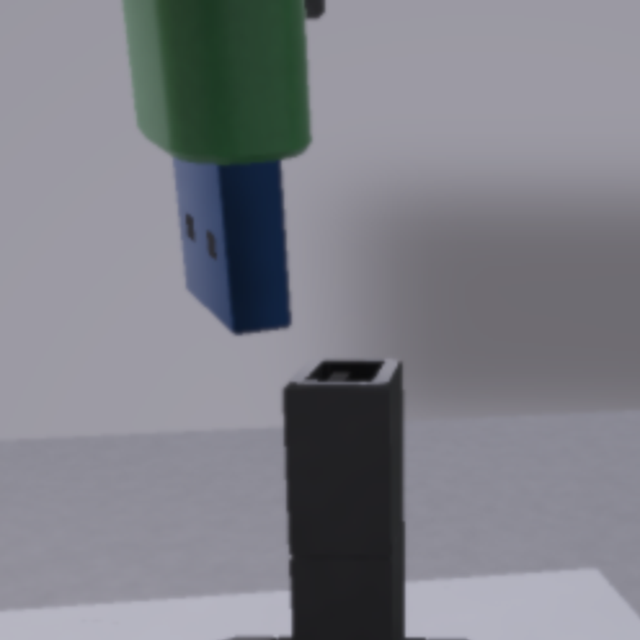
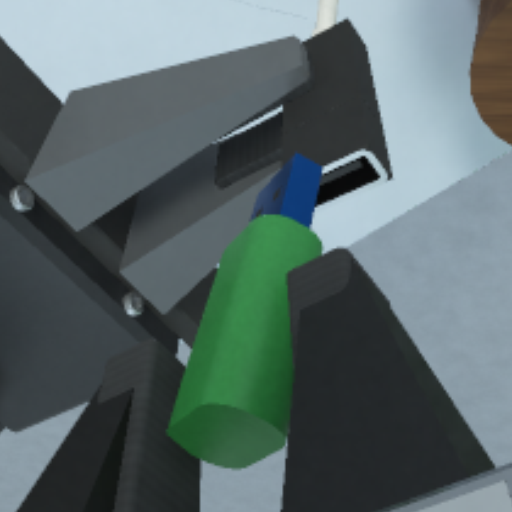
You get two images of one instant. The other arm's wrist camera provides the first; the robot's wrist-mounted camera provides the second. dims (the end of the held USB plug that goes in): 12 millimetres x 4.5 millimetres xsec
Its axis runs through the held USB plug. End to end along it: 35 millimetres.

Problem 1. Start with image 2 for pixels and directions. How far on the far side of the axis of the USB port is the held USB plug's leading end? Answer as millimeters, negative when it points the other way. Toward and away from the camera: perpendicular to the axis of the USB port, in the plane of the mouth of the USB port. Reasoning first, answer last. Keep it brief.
Image 2: tip at (289, 180), USB port at (336, 182)
Image 1: tip at (237, 309), USB port at (346, 370)
Let g be the gap along the axis, d the offset away from image 2's camera, and s the offset to the right in image 2
s ≈ -7.0 mm
In image 2 it looks -0.7 mm out along the axis: 0.66 g + 0.75 d + 0.04 s = -0.7
In image 1 it looks 4.6 mm out along the axis: 0.99 g - 0.08 d + 0.11 s = 4.6
Solving: g = 5.0 mm, d = -5.0 mm
=> -5.0

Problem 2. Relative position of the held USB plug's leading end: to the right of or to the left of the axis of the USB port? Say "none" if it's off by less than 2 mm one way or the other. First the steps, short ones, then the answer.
Tip at (289, 180), USB port at (336, 182)
Gap along the axis ≈ 5.0 mm
Pushed straight in, it lands at (289, 158)
Its miss has a component of 45.9 px to the left
Scale that way ≈ 6.56 px/mm
Offset = 45.9 / 6.56 = 7.0 mm
=> left

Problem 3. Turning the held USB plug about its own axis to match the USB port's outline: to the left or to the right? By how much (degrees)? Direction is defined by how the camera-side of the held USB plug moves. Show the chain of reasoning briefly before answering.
Across its tip, its midline runs from (276, 173) to (302, 188)
Matched to the USB port, that would run from (281, 170) to (297, 190)
So it's rolled about 28° to the left
=> right, 28°

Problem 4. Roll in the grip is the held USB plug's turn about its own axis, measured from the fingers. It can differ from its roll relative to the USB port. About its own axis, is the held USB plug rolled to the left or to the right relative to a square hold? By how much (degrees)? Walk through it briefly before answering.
Across its tip, its midline runs from (276, 173) to (302, 188)
Square in the fingers, that would run from (281, 170) to (297, 190)
So it's rolled about 28° to the left
=> left, 28°

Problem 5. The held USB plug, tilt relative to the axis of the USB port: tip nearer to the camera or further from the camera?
nearer

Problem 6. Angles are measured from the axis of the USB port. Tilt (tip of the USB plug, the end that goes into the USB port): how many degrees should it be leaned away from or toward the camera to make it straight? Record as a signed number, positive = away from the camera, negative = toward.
7°

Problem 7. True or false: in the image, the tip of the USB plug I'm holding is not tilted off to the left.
True
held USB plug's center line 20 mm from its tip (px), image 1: (212, 17)
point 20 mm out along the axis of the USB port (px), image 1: (340, 98)
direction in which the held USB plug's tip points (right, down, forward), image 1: [-0.01, 0.85, 0.52]
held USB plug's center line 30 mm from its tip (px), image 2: (237, 385)
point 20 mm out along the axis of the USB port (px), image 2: (345, 288)
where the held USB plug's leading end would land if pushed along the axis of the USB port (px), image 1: (240, 376)
